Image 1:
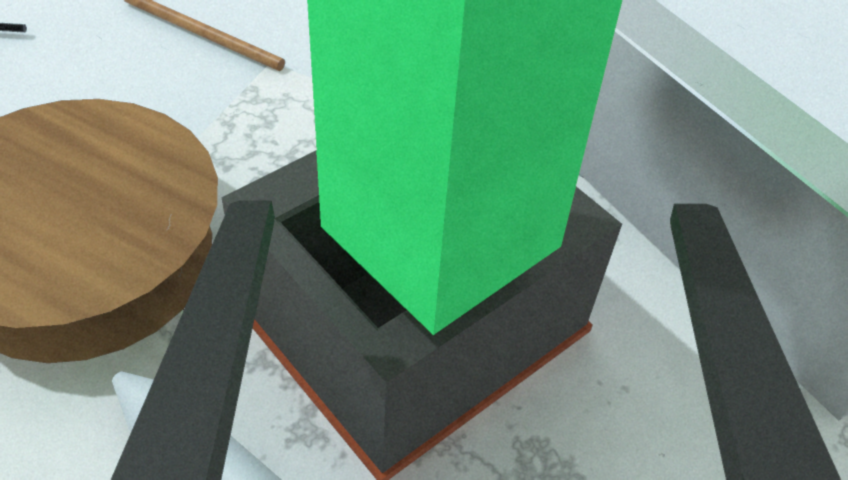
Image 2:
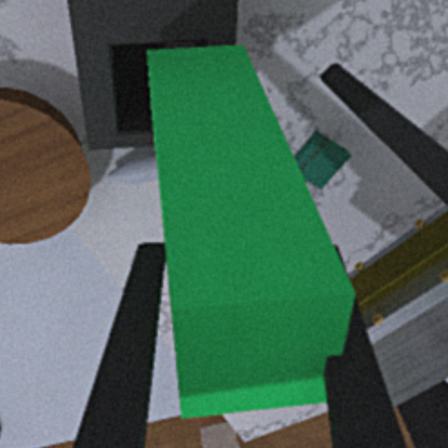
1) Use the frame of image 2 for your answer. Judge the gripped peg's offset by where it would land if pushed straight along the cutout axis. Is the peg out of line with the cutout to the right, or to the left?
right
